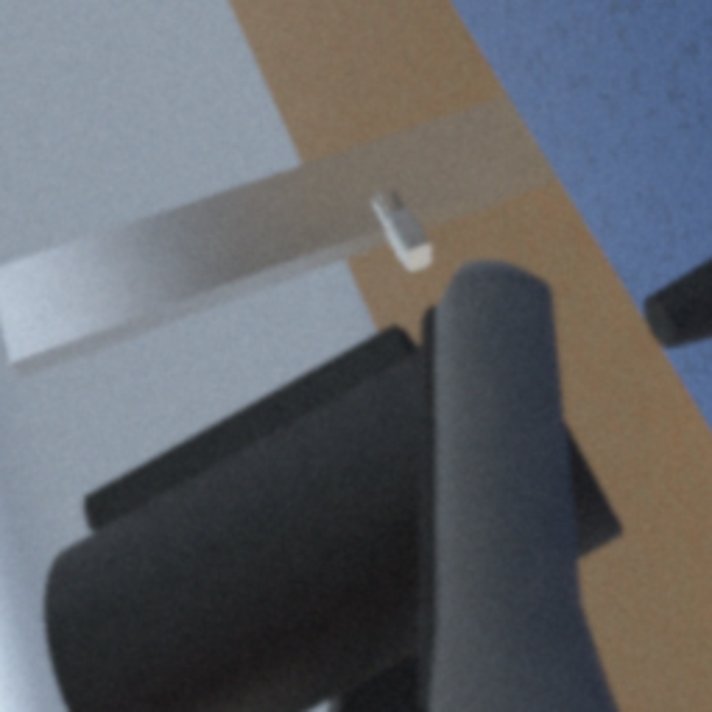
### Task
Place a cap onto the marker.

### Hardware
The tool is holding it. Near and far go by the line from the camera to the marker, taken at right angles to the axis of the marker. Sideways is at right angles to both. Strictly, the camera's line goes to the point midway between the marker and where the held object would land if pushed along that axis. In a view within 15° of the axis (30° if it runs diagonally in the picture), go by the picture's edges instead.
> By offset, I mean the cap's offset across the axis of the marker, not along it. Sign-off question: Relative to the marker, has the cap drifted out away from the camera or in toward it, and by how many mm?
Out away from the camera, 3.3 mm

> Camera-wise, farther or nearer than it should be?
Farther

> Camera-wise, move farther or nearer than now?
Nearer

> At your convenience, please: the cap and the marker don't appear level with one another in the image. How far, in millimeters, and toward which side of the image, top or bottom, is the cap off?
Toward the bottom, 2.8 mm

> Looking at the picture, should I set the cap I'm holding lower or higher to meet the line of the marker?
higher

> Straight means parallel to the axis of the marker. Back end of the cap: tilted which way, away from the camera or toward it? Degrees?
Away from the camera, 17°

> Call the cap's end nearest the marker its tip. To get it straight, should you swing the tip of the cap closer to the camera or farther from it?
farther

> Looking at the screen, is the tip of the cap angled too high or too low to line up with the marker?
Too high

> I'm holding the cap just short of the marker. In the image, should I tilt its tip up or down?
Down
